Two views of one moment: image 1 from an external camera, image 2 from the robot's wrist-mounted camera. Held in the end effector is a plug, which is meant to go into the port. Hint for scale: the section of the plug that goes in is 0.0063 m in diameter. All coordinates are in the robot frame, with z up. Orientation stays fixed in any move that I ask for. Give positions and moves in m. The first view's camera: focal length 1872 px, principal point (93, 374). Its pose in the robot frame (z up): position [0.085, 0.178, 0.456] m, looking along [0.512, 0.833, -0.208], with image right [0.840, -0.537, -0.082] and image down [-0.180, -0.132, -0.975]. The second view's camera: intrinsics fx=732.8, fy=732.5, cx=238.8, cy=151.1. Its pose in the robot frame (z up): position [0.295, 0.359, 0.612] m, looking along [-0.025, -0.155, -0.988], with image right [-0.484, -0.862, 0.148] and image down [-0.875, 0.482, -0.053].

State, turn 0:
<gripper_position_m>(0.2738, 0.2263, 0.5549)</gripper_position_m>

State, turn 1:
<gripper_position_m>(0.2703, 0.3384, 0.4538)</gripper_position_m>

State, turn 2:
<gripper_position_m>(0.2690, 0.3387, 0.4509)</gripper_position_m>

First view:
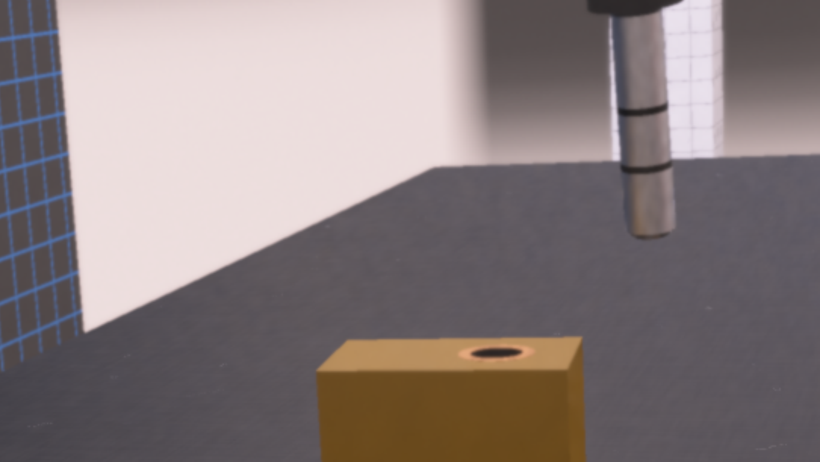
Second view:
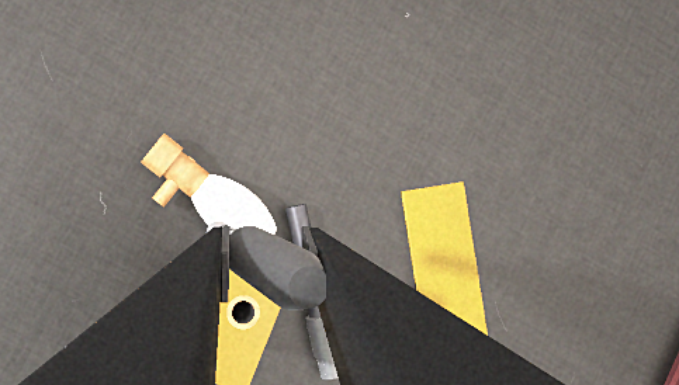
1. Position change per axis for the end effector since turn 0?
(-0.0048, 0.1124, -0.1040)

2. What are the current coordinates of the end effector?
(0.2690, 0.3387, 0.4509)

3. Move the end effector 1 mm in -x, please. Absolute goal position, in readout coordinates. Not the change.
(0.2680, 0.3387, 0.4509)
